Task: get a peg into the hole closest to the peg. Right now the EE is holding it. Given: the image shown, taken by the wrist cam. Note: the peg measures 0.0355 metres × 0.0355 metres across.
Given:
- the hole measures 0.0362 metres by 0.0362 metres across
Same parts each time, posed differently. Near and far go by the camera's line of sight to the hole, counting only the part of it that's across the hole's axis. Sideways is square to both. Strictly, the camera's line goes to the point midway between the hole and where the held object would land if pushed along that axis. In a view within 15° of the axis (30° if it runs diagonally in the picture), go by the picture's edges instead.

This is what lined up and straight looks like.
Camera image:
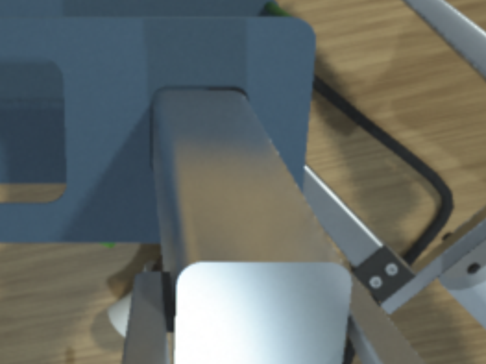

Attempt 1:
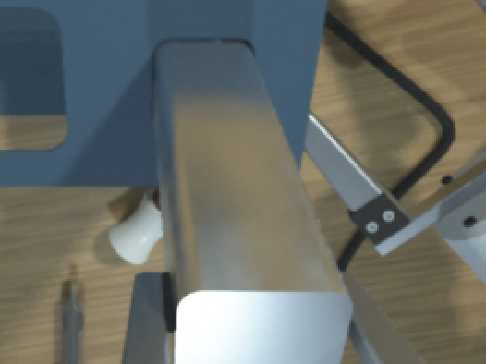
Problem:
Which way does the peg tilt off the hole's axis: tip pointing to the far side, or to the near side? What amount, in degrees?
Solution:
0°
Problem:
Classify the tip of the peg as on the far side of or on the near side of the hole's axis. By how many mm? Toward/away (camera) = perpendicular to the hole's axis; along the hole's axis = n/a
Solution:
0 mm
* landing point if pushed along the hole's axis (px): (201, 83)

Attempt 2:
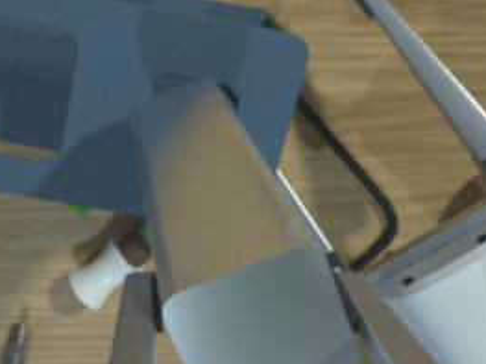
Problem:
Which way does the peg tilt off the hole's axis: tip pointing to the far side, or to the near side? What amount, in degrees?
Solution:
near side, 2°
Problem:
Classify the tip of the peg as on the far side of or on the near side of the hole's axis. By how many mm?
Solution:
near side, 7 mm
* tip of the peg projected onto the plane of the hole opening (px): (179, 109)

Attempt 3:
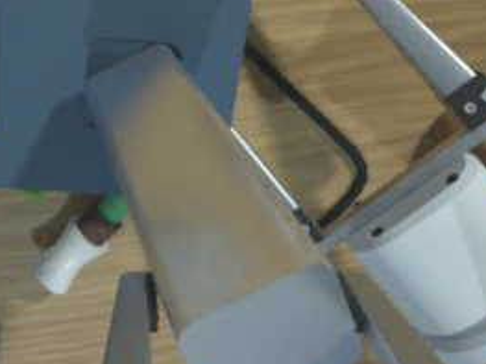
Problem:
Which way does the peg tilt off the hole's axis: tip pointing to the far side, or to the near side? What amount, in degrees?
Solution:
near side, 8°
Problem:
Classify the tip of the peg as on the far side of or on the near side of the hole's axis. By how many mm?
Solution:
far side, 1 mm
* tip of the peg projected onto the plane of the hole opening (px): (138, 87)

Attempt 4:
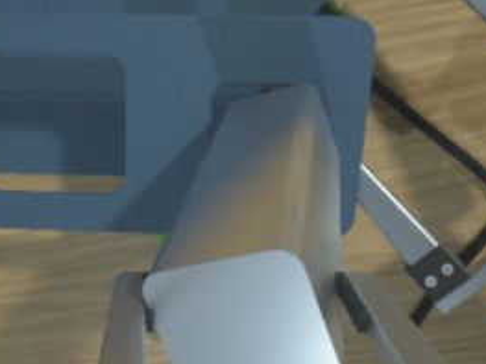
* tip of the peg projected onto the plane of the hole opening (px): (277, 125)

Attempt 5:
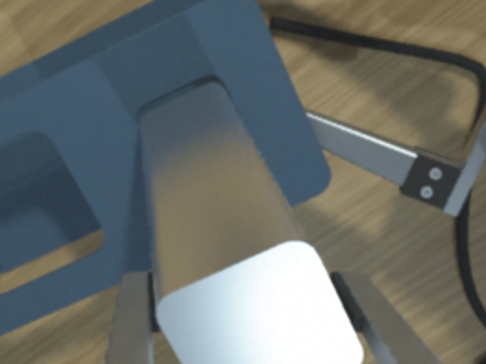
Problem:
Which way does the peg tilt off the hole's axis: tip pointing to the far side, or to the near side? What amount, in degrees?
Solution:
0°
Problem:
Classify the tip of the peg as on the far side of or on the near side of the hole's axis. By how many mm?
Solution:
0 mm
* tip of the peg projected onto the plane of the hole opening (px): (194, 131)

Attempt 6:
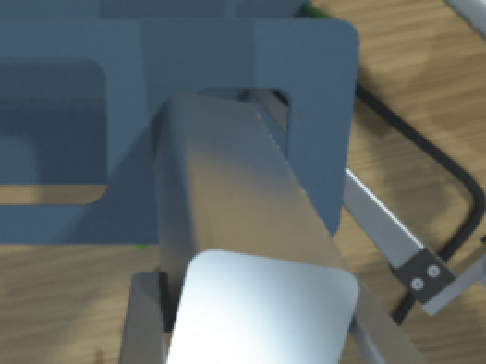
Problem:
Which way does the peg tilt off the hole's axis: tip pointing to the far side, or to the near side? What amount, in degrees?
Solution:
far side, 2°
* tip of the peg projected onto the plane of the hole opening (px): (204, 139)

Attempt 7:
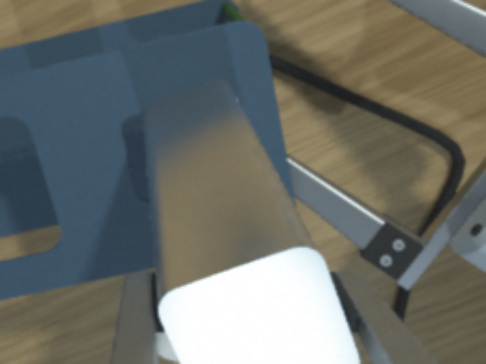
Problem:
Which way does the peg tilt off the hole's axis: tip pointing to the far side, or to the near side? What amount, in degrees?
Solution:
near side, 1°
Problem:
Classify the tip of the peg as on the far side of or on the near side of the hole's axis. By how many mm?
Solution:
near side, 7 mm
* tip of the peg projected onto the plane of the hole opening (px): (197, 131)
